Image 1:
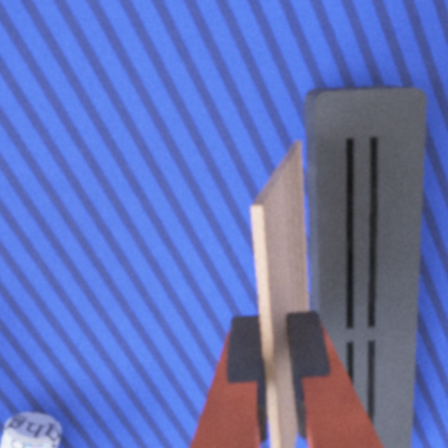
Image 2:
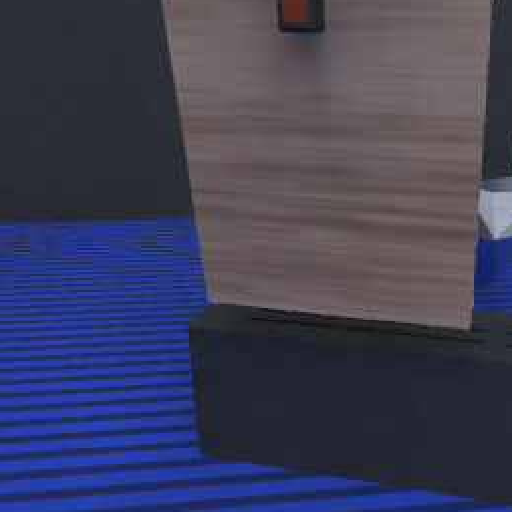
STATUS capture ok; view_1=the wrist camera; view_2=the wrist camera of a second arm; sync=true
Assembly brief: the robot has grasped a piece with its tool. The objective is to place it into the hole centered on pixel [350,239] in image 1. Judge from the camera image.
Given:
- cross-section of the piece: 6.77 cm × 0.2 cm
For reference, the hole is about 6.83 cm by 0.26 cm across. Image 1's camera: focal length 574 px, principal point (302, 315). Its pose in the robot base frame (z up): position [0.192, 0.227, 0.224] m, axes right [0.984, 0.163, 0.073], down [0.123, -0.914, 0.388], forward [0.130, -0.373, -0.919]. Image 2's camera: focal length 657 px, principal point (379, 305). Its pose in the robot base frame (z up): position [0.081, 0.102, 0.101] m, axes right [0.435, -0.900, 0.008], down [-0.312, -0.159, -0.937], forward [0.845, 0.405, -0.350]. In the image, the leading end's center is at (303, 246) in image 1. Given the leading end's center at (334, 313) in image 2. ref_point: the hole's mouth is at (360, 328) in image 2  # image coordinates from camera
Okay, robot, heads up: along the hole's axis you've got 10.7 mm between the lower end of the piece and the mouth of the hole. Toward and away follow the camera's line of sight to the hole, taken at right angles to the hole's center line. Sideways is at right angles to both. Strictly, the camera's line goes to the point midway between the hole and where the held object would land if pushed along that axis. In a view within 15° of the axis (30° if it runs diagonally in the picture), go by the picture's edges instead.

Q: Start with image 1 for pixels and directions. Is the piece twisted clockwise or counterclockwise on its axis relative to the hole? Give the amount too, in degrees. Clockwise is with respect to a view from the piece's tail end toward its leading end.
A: 1° counterclockwise
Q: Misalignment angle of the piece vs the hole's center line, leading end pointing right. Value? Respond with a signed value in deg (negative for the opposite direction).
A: 8
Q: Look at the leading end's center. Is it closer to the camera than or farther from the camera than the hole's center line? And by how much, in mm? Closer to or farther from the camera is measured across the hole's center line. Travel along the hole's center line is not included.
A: 8 mm closer
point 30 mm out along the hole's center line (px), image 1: (365, 266)
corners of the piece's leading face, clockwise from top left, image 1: (295, 143), (301, 142), (310, 336), (304, 336)
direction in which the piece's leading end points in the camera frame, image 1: [0.08, -0.41, 0.91]
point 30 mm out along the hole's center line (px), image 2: (360, 223)
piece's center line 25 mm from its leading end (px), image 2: (330, 219)
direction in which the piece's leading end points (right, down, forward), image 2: [0.01, 0.87, 0.48]
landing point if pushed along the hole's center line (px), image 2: (335, 353)
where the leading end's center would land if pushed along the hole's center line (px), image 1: (301, 237)
